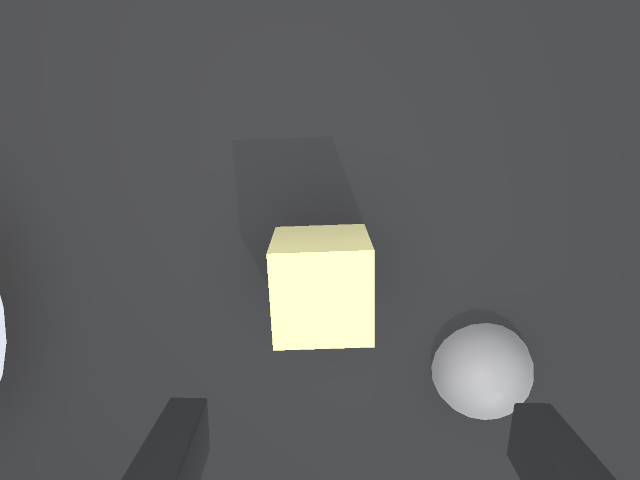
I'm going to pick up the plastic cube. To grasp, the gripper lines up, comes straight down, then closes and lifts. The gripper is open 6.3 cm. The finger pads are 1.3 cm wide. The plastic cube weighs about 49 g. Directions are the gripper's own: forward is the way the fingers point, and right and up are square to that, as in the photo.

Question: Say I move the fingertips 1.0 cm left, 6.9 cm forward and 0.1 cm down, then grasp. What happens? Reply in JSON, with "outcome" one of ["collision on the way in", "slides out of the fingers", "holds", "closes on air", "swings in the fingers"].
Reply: {"outcome": "closes on air"}

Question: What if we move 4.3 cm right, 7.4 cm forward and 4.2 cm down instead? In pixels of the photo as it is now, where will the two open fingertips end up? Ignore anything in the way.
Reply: (368, 394) and (530, 396)

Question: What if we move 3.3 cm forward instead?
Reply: (235, 346) and (463, 350)
